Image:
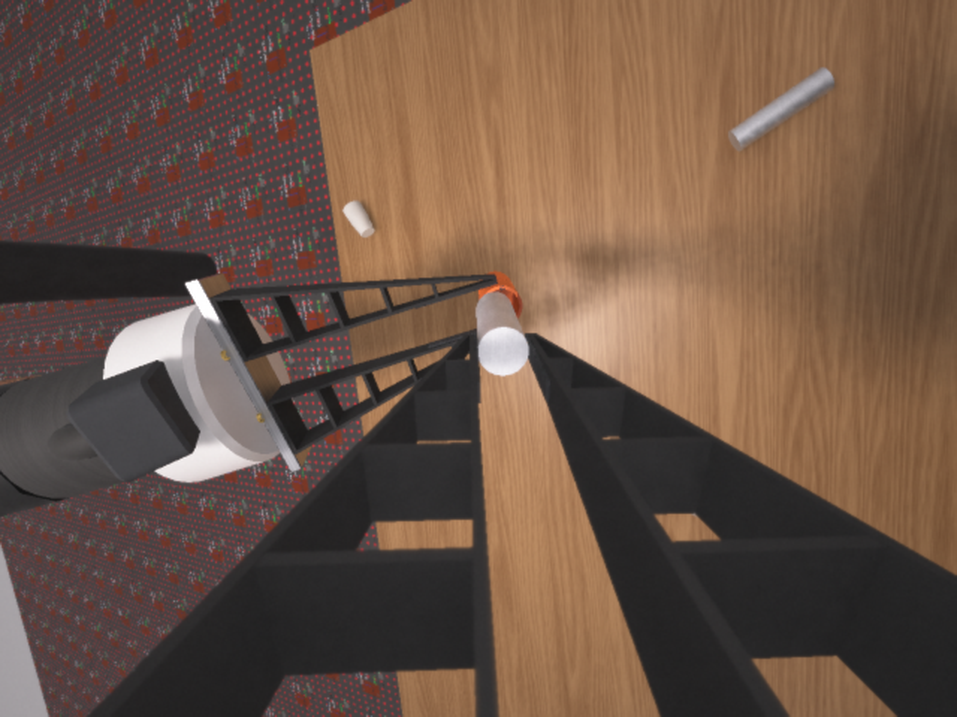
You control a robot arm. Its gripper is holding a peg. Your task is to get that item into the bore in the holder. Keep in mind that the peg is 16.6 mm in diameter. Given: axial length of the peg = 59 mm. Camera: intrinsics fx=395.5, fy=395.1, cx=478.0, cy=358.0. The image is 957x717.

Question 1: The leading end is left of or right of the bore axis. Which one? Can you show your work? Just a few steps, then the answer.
Leading end at (494, 309), bore at (501, 306)
Gap along the axis ≈ 8.1 mm
Pushed straight in, it lands at (493, 305)
Its miss has a component of 8.3 px left
Scale that way ≈ 2.07 px/mm
Offset = 8.3 / 2.07 = 4.0 mm
Answer: Left
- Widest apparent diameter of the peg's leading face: 36 px
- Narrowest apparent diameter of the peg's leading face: 35 px
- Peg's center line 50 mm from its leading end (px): (501, 343)
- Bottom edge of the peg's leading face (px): (494, 326)
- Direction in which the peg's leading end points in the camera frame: [-0.01, -0.35, 0.94]
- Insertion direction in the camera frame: [-0.02, -0.35, 0.94]
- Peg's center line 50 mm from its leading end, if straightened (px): (503, 343)
